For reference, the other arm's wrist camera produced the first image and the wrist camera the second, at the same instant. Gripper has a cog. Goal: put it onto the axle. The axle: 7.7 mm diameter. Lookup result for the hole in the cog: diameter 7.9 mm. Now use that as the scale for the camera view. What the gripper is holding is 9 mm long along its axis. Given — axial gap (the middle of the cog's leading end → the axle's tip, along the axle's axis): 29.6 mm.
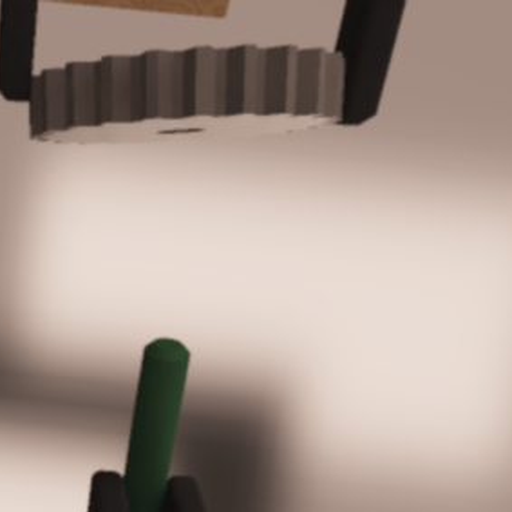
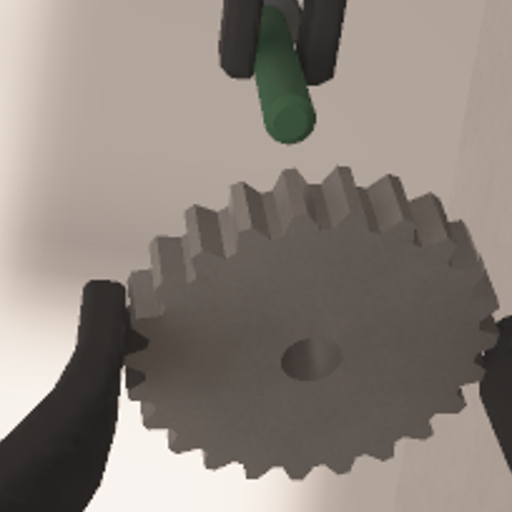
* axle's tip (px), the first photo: (168, 343)
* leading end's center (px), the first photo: (180, 131)
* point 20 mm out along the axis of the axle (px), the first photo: (189, 220)
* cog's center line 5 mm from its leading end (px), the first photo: (180, 97)
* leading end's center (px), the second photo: (300, 312)
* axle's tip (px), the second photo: (290, 122)
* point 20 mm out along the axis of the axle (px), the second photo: (303, 172)
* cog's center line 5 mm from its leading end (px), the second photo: (306, 339)
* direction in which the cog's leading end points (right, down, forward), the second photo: [-0.06, -0.69, 0.72]
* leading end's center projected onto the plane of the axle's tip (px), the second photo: (282, 223)
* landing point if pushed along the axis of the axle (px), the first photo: (152, 307)
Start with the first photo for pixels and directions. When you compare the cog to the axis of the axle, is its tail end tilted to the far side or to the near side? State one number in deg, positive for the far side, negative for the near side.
15
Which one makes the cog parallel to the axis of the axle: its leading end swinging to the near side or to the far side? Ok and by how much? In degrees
15° to the far side
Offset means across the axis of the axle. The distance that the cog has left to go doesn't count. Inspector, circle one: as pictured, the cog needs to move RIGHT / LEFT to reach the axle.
Right
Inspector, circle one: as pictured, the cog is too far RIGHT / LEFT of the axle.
Left
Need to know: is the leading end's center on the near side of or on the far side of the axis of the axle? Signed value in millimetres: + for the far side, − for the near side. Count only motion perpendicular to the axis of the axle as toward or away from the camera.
15.6
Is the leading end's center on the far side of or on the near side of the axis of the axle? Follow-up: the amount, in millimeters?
15.6 mm to the far side
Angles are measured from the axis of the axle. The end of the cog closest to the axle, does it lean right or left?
It leans right.
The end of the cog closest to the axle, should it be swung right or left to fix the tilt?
It should be swung left.
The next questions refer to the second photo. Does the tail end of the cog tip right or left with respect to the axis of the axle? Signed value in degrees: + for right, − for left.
1
